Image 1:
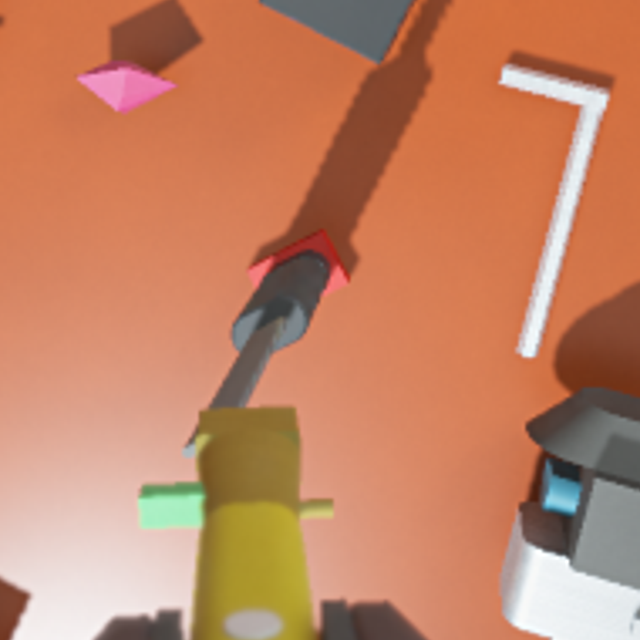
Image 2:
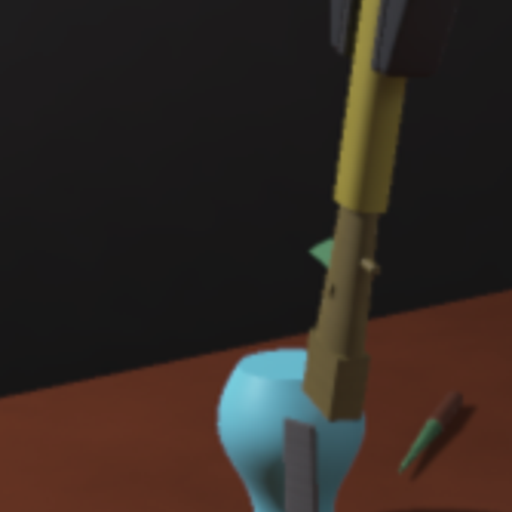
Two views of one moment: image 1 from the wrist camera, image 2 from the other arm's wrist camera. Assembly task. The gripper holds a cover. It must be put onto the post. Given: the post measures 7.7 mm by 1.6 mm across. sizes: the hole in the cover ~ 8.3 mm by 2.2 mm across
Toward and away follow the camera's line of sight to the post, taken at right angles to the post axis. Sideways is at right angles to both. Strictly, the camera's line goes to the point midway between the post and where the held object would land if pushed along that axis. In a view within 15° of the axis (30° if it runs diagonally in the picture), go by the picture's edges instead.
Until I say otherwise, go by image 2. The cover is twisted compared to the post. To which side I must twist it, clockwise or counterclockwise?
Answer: Counterclockwise

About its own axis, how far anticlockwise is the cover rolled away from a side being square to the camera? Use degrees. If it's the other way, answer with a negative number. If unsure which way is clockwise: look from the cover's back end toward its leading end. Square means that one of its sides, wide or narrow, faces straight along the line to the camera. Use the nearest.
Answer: 28

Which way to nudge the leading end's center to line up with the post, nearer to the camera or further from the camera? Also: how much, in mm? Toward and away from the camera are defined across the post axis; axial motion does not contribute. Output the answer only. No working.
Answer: Further, 4.7 mm

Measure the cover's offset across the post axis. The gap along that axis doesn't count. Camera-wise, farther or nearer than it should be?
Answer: Nearer

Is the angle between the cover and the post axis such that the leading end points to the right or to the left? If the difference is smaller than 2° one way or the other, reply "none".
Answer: Left

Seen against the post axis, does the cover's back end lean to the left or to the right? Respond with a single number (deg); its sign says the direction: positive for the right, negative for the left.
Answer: 9

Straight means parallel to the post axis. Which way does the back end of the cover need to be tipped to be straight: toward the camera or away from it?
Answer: The back end needs to be tipped away from the camera.

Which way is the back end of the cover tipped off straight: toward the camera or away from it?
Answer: The back end is tipped toward the camera.

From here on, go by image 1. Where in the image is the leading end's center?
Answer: x=248, y=432

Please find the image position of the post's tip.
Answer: x=206, y=443

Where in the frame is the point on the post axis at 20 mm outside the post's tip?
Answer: x=172, y=507

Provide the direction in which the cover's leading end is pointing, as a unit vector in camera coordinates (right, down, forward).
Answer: [-0.07, 0.06, 1.00]

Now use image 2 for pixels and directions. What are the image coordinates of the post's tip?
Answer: x=299, y=422

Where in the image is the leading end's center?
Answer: x=330, y=405

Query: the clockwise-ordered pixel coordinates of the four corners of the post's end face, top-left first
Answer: x=281, y=419, x=286, y=417, x=317, y=426, x=312, y=428

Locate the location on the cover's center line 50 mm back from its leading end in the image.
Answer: x=368, y=145

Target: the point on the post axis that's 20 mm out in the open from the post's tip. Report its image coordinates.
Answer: x=296, y=318

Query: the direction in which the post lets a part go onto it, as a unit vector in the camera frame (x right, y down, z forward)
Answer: [0.04, 1.00, 0.08]

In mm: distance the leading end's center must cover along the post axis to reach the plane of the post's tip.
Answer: 4.9 mm

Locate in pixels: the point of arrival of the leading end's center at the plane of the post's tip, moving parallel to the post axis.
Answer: x=331, y=431

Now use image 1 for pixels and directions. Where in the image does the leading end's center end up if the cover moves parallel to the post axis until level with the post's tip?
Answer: x=254, y=418
